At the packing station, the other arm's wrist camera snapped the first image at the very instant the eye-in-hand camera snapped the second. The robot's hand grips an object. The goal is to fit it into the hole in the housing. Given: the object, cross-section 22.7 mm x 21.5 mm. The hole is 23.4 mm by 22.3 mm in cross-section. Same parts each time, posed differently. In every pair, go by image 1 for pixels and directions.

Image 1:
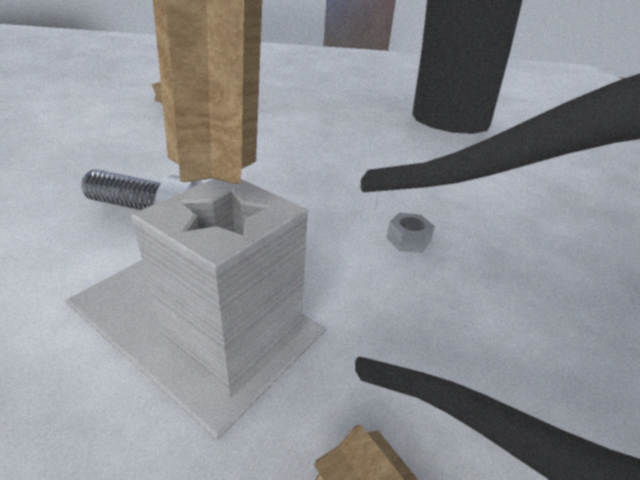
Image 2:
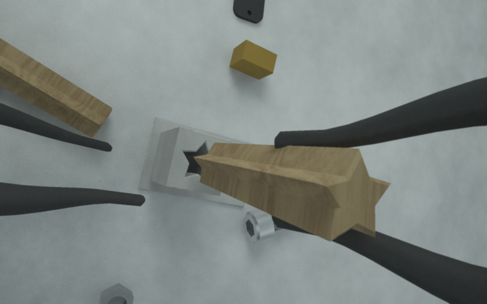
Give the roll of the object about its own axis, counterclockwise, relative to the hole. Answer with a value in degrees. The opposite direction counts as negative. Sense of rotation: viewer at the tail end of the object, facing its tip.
11
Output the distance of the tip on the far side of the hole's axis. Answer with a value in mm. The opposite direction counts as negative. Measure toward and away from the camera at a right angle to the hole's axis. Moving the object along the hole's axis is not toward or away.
2.2
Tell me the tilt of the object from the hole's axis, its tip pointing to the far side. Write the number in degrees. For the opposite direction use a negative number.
-1
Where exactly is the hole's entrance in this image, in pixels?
(222, 210)
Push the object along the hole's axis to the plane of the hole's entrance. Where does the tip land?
(216, 207)

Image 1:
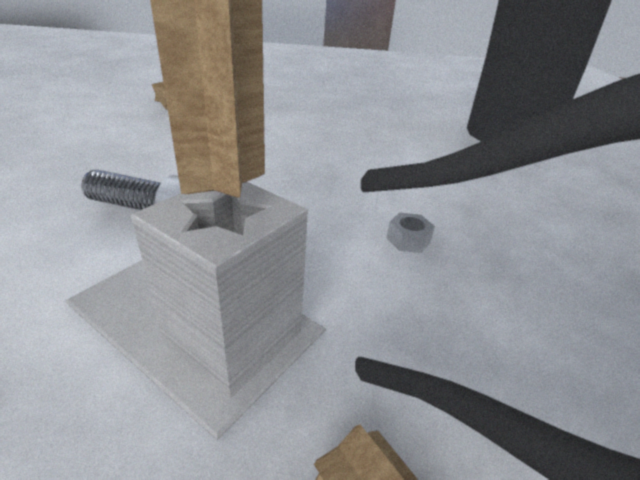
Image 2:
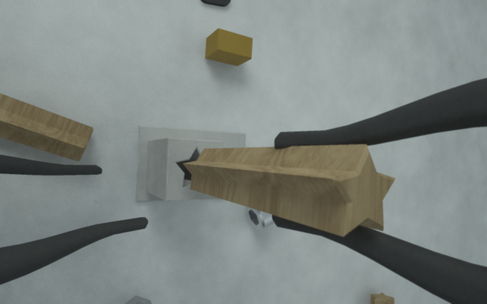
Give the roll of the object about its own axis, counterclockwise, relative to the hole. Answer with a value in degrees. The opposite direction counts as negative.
0
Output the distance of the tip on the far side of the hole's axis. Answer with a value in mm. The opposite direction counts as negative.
0.0
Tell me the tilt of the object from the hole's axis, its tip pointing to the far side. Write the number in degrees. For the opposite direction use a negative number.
0
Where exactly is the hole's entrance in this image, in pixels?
(222, 210)
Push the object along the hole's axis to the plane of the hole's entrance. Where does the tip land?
(222, 210)

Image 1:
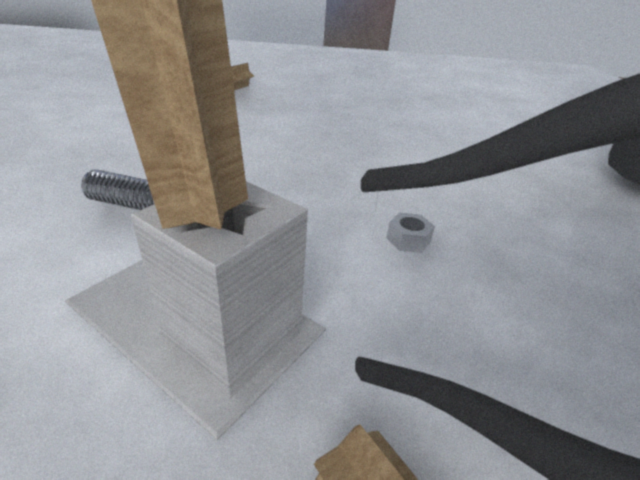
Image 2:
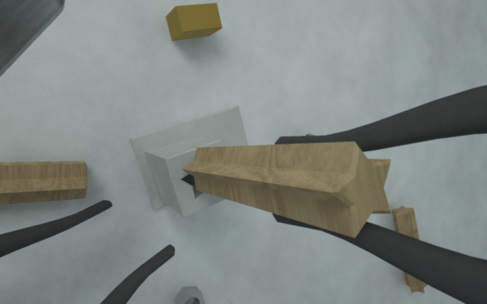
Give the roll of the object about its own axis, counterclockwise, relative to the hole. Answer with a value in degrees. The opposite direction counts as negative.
0
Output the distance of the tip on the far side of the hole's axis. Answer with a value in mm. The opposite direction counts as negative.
-3.7
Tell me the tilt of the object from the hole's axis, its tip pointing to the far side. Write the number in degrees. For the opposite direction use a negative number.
2
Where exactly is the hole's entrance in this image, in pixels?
(222, 210)
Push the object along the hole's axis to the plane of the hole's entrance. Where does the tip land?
(204, 219)
